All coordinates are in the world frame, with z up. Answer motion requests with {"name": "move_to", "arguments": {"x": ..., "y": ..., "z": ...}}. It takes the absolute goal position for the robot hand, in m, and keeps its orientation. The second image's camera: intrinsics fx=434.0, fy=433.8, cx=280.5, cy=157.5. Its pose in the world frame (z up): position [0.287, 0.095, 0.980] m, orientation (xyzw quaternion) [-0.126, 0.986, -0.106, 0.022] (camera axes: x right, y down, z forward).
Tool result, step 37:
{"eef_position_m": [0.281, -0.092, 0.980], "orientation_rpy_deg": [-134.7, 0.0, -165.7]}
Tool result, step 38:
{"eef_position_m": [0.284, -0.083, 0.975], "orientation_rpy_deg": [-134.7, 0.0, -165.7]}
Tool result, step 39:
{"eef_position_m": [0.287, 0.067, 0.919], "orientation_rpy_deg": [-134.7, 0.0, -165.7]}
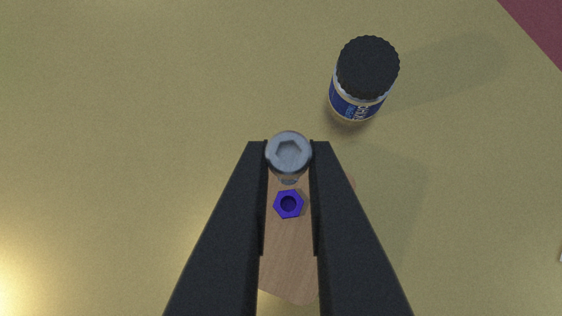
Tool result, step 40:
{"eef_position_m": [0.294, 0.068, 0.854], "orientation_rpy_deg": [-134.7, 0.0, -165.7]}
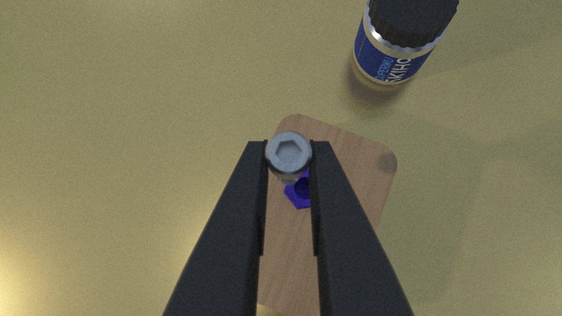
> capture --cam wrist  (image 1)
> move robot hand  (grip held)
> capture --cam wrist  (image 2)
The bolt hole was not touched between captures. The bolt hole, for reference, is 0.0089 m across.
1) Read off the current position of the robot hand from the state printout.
[0.294, 0.068, 0.854]
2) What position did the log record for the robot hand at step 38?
[0.284, -0.083, 0.975]
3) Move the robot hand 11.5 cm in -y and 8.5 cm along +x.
{"name": "move_to", "arguments": {"x": 0.379, "y": -0.047, "z": 0.854}}
